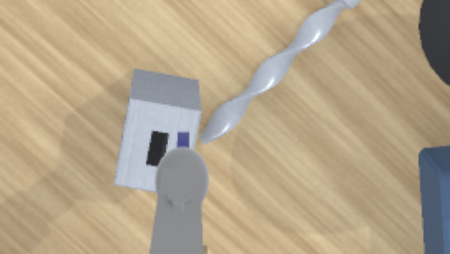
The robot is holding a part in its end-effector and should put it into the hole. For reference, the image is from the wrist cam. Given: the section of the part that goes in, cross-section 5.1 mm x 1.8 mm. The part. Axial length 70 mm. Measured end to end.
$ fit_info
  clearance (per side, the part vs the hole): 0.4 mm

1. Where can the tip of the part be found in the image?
(183,145)
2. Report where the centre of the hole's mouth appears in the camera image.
(157,149)
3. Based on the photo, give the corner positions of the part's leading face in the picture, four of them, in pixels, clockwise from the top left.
(177,131), (188,131), (189,159), (178,159)
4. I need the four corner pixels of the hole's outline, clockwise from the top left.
(153,132), (167,134), (161,166), (147,163)
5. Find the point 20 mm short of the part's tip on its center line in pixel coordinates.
(180,201)
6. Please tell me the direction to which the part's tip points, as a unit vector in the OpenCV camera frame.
[0.00, -0.29, 0.96]
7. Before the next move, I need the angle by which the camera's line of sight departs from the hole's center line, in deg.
17
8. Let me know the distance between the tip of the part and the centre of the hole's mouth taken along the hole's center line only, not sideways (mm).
7.3
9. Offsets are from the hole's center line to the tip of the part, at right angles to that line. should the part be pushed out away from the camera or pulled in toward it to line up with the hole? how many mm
pushed out away from the camera, 2.9 mm
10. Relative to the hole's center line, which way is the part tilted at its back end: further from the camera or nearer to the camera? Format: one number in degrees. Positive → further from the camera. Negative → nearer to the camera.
7
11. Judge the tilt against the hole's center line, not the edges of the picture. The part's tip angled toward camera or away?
toward
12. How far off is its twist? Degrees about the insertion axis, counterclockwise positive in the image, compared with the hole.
+11
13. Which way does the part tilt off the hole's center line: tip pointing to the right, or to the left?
Right
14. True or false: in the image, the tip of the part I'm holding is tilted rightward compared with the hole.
True
